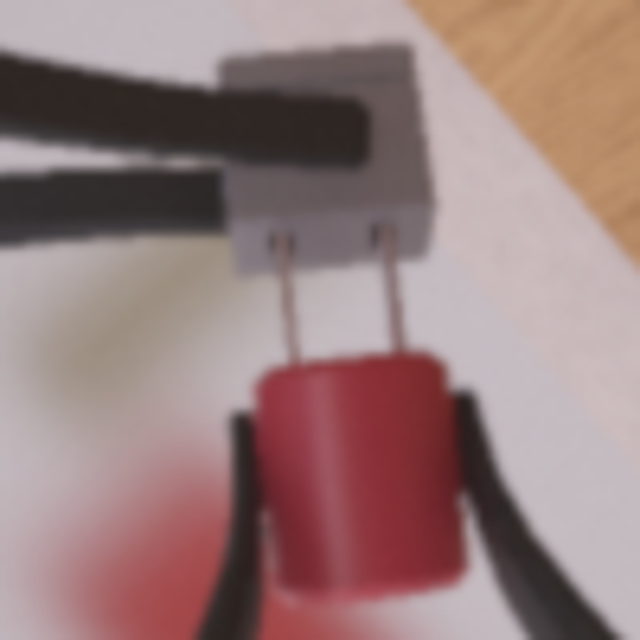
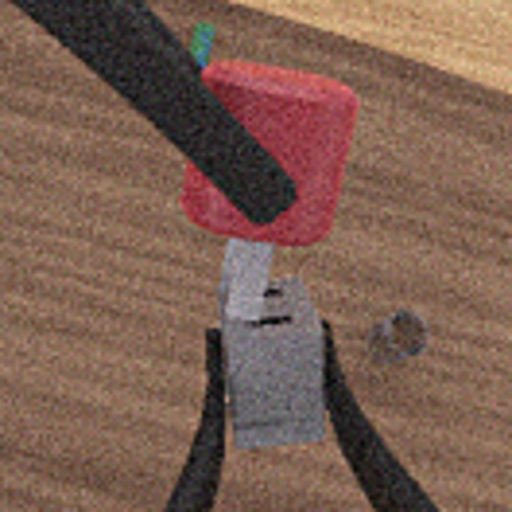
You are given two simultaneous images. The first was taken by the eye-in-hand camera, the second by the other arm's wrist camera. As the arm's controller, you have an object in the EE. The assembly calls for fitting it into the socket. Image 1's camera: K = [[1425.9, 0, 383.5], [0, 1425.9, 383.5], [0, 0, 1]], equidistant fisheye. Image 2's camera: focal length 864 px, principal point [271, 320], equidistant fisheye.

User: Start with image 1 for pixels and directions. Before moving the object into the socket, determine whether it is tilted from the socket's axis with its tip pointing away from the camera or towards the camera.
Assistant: towards
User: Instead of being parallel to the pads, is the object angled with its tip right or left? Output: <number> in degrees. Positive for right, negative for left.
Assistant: -1
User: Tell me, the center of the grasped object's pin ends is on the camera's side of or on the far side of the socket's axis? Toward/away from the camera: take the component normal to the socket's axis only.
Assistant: camera's side
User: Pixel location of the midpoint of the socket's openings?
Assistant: [332, 242]
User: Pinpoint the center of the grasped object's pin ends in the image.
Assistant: [332, 230]
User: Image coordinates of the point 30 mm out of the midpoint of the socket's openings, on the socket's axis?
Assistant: [359, 472]
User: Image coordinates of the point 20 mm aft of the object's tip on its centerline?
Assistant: [350, 393]
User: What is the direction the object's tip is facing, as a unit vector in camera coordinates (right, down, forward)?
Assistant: [-0.11, -0.99, 0.06]
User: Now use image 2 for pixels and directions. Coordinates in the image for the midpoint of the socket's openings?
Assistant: [266, 306]
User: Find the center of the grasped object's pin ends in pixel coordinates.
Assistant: [237, 305]
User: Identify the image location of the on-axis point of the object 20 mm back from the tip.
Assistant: [257, 205]
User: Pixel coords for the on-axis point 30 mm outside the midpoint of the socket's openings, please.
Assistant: [257, 152]
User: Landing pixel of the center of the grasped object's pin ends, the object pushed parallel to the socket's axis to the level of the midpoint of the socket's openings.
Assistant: [238, 309]
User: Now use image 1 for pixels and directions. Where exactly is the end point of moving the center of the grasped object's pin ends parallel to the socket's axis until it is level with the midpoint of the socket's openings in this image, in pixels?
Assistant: [332, 224]
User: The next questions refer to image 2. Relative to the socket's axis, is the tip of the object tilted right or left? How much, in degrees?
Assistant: 14° left
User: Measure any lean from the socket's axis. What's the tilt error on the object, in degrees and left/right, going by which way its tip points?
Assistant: 14° left
